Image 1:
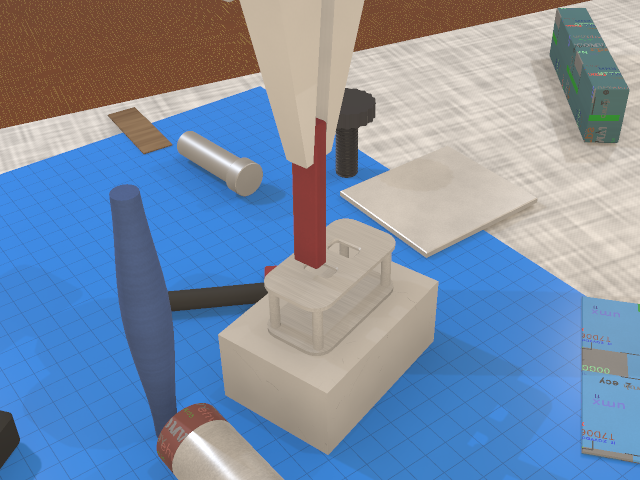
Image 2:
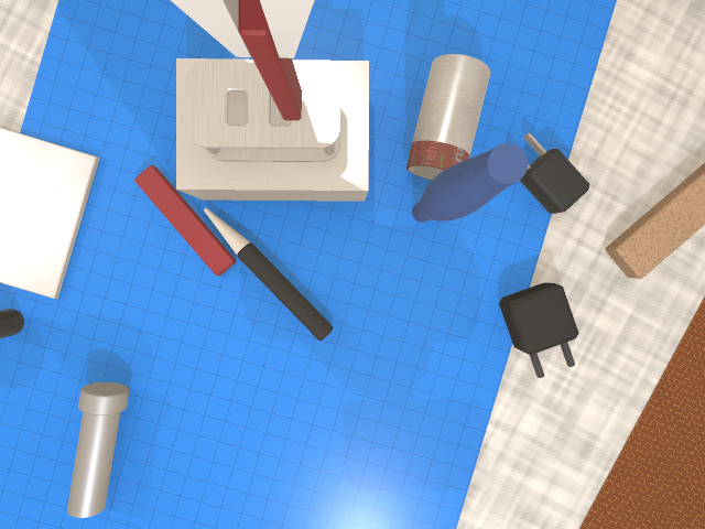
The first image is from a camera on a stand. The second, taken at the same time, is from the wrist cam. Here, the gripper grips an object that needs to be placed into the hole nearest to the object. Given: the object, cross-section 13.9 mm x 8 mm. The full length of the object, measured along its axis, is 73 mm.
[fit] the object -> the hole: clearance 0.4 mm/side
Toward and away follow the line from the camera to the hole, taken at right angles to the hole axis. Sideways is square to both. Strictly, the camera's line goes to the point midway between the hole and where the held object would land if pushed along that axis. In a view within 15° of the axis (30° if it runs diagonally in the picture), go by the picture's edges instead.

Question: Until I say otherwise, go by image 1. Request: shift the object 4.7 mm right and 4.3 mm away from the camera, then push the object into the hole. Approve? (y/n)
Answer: Yes. It's already straight, so go ahead.
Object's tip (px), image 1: (310, 261)
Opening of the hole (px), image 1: (320, 267)
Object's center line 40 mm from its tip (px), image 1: (309, 187)
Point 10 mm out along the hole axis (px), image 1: (320, 250)
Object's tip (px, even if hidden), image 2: (292, 104)
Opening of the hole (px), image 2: (279, 107)
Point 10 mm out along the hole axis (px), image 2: (276, 99)
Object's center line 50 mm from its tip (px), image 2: (270, 48)
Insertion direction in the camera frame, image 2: [-0.02, -0.02, 1.00]
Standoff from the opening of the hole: 7.4 mm
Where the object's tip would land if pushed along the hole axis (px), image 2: (294, 110)
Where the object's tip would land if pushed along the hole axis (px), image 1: (310, 273)
